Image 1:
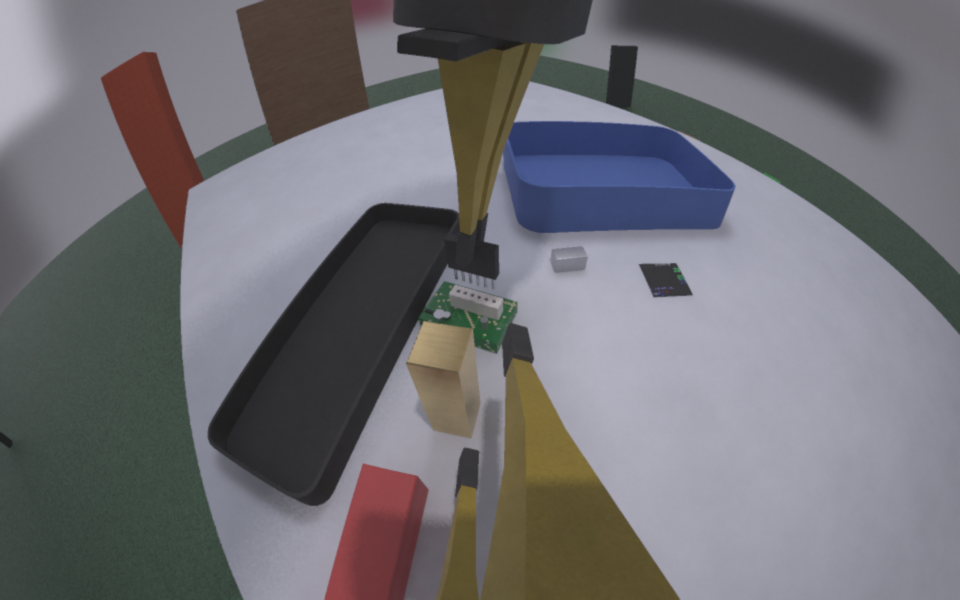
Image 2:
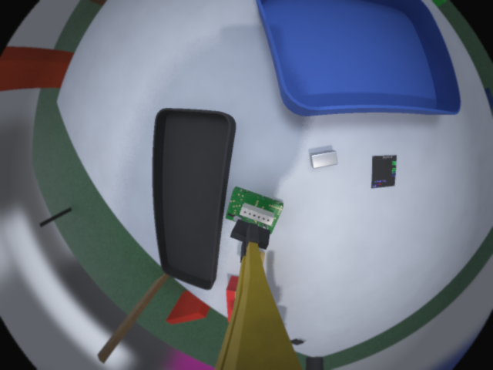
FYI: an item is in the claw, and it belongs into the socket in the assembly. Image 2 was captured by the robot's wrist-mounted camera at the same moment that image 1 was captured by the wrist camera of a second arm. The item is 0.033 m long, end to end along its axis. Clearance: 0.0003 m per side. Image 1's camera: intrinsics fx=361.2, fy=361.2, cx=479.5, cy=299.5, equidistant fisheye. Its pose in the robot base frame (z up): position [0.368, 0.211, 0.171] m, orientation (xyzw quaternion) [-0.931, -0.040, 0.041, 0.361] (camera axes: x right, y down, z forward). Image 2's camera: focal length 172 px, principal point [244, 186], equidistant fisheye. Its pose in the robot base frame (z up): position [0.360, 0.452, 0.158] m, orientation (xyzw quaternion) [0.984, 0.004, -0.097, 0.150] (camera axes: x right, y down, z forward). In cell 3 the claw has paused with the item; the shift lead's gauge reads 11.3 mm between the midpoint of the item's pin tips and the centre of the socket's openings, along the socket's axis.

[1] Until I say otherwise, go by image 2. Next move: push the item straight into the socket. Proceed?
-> Yes. It's lined up and straight, so slide it straight in.
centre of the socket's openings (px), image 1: [475, 296]
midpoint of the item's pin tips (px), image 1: [474, 283]
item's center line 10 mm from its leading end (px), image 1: [473, 271]
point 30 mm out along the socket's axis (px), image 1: [472, 261]
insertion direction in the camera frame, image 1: [0.05, 0.68, 0.74]
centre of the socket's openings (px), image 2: [256, 216]
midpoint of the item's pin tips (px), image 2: [255, 221]
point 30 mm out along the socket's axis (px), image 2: [252, 231]
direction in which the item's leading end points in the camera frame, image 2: [0.20, -0.29, 0.93]
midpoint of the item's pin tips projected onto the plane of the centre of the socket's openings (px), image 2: [256, 216]
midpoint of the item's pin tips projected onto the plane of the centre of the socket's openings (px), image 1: [475, 295]
